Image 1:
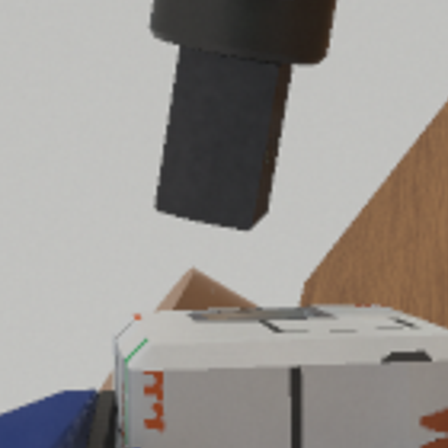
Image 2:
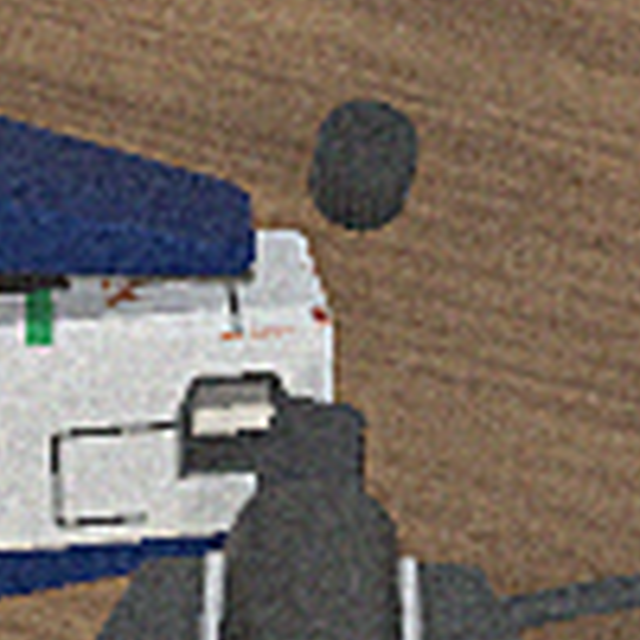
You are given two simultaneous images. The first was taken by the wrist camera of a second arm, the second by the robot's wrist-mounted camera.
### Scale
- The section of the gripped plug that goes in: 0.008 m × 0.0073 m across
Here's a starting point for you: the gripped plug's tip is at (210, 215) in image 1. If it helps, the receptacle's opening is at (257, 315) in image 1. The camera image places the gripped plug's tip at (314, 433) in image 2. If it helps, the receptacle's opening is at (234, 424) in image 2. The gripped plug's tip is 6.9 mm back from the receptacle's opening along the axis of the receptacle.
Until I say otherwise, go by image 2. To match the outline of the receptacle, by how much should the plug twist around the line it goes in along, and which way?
Anticlockwise, 14°.
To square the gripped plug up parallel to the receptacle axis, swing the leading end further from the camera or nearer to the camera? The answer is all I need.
Further
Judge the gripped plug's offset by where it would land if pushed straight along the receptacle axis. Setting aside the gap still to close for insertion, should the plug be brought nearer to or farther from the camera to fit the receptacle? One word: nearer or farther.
farther
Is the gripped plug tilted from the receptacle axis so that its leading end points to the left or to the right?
Right
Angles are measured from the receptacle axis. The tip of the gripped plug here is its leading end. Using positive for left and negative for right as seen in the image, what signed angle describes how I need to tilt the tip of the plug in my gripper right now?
11°
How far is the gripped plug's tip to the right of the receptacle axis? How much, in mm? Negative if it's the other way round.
+6.2
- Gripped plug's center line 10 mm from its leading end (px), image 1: (232, 77)
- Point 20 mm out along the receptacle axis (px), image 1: (251, 24)
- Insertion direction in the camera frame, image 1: [0.03, 0.99, 0.13]
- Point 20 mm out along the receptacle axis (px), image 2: (265, 561)
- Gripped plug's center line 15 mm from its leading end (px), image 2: (311, 568)
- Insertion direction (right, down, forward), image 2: [-0.15, -0.25, 0.96]
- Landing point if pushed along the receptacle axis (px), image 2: (302, 390)
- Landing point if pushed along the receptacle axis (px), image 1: (212, 310)
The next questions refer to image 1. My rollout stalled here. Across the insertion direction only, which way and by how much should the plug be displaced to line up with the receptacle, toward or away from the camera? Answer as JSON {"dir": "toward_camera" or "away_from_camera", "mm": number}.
{"dir": "toward_camera", "mm": 5.5}
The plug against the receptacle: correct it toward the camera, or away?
toward the camera
